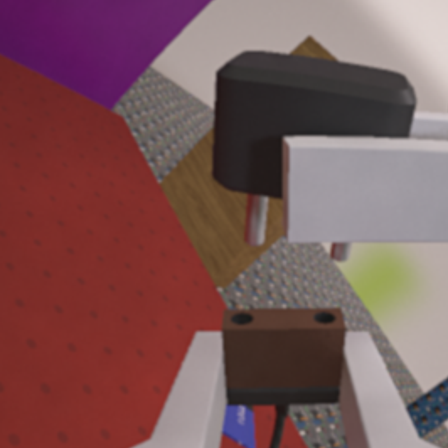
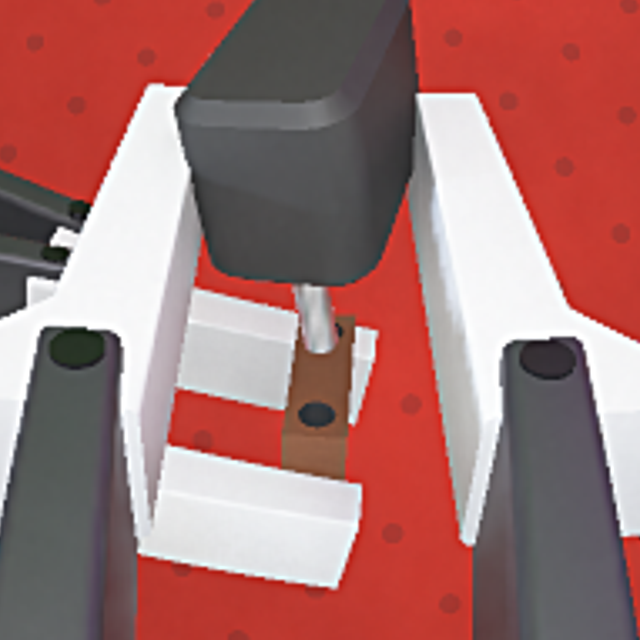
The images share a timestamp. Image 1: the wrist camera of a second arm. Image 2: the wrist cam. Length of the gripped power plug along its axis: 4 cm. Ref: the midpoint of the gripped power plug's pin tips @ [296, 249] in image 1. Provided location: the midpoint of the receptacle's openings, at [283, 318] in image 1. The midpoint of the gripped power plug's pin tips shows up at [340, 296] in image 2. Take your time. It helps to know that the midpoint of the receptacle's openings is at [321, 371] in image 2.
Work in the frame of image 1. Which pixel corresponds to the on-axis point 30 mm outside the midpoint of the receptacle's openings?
[284, 192]
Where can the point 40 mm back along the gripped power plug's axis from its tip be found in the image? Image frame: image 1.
[320, 67]
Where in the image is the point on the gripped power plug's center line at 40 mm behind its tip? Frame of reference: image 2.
[297, 33]
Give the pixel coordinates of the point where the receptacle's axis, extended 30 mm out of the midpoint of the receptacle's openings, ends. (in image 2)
[329, 199]
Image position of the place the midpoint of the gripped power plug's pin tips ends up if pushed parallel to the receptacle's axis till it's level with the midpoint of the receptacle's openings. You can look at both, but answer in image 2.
[335, 384]
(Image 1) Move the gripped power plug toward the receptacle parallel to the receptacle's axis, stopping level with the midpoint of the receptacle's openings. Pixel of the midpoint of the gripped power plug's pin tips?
[294, 313]
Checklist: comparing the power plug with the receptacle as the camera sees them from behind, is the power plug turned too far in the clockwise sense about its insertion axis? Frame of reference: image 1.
Yes
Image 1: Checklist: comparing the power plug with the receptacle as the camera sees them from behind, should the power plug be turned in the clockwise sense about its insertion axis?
No
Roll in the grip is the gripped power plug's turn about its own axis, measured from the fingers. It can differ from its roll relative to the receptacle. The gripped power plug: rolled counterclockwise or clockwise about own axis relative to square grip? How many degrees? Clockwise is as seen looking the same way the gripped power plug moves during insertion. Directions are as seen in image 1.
clockwise, 16°
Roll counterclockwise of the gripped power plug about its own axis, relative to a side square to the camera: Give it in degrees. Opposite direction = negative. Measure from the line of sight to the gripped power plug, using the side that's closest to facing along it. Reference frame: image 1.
-5
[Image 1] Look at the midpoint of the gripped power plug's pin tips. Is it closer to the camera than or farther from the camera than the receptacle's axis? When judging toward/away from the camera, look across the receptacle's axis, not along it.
farther
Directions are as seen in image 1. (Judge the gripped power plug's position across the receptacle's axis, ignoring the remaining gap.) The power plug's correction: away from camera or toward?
Toward the camera.
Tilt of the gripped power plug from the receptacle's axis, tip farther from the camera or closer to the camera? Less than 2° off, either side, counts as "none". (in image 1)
farther
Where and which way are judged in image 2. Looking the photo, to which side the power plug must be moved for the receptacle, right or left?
Left
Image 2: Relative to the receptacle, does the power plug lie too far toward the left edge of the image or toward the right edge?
It lies too far toward the right edge.
